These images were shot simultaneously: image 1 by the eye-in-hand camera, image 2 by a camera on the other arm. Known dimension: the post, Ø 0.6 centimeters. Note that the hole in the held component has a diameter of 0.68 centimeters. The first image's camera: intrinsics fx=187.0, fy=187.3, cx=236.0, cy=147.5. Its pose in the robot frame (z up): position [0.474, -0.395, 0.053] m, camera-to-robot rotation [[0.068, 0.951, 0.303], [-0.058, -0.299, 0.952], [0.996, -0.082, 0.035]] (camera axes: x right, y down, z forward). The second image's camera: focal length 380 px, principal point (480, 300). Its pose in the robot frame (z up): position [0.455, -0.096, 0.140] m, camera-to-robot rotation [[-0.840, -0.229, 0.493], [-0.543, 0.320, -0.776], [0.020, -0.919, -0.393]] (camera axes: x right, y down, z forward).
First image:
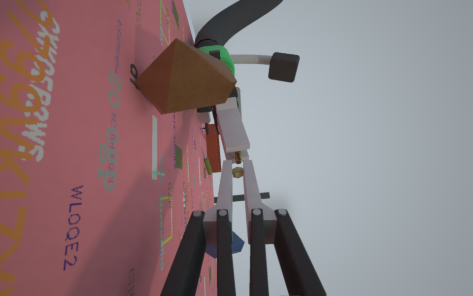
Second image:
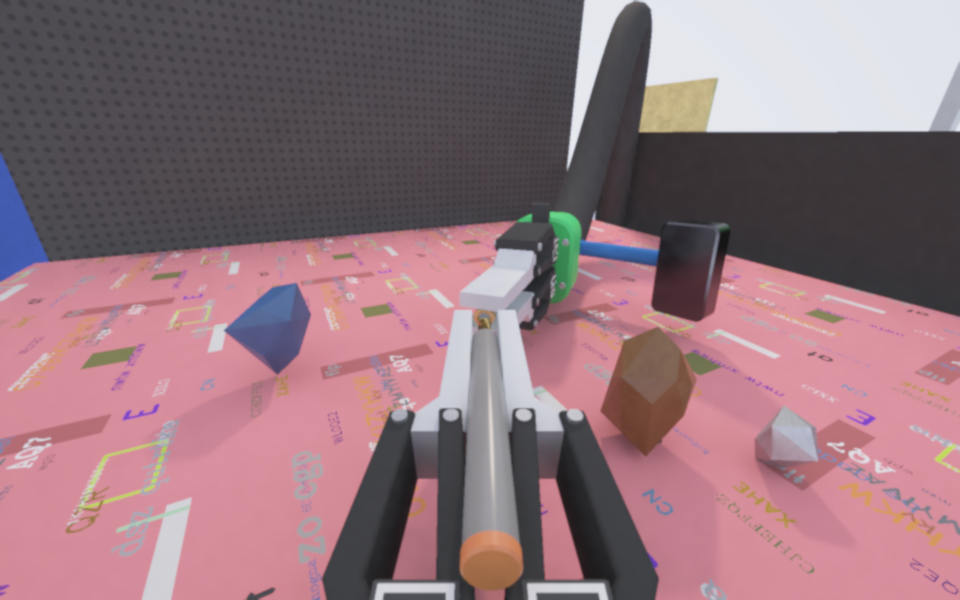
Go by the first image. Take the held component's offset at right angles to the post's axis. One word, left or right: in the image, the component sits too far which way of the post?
left
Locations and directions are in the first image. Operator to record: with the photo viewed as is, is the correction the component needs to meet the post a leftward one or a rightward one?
Rightward
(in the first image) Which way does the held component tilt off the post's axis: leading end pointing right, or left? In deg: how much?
left, 10 degrees
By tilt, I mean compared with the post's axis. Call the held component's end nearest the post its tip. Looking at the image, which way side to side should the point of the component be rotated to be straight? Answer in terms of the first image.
Right
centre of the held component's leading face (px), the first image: (237, 170)
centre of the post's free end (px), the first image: (238, 162)
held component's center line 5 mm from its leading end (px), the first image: (238, 174)
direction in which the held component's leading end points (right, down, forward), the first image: [-0.20, -0.68, 0.70]
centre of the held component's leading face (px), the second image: (484, 319)
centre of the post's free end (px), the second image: (484, 323)
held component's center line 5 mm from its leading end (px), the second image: (484, 313)
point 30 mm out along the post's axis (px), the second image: (483, 301)
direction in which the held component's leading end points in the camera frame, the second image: [-0.10, 0.49, -0.86]
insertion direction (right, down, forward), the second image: [0.00, 0.33, -0.94]
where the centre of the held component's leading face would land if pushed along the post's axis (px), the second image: (484, 325)
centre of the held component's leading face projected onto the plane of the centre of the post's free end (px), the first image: (237, 162)
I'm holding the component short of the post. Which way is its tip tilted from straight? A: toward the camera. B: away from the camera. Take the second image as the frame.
B
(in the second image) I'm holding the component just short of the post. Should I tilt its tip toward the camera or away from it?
Toward the camera.
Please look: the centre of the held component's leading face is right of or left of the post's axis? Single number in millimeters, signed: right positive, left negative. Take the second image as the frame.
-0.2
